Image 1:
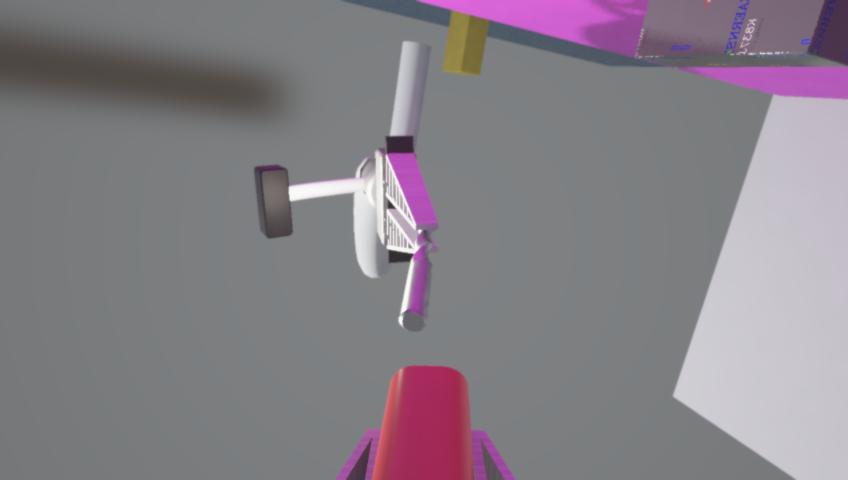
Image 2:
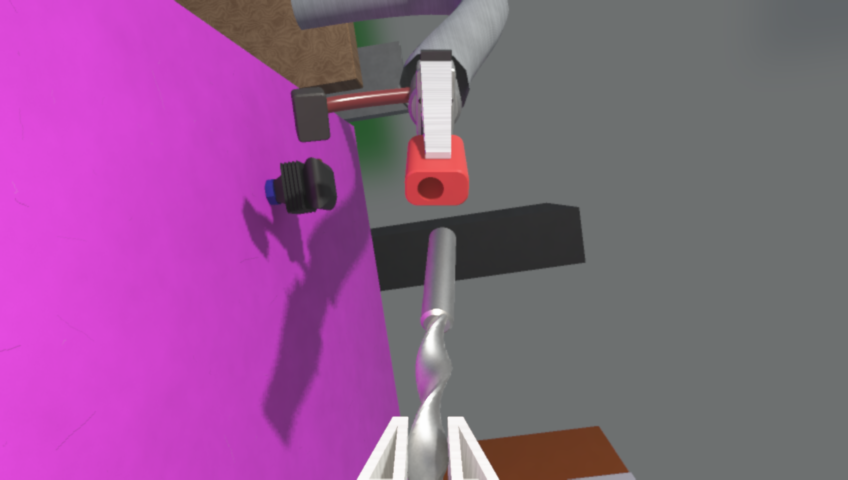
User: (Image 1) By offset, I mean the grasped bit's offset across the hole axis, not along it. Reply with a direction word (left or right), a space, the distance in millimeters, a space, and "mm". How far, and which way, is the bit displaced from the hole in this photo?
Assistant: left 10 mm
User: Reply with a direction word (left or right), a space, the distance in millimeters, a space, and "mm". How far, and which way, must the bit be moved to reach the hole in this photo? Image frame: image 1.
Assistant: right 10 mm
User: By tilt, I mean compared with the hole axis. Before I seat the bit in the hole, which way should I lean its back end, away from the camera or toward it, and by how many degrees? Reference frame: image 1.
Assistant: Away from the camera, by 3.7 degrees.
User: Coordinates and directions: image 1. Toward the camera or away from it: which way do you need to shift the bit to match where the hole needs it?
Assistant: Toward
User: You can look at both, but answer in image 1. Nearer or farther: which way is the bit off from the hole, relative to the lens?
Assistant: Farther
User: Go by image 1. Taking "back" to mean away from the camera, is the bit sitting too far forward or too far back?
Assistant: too far back
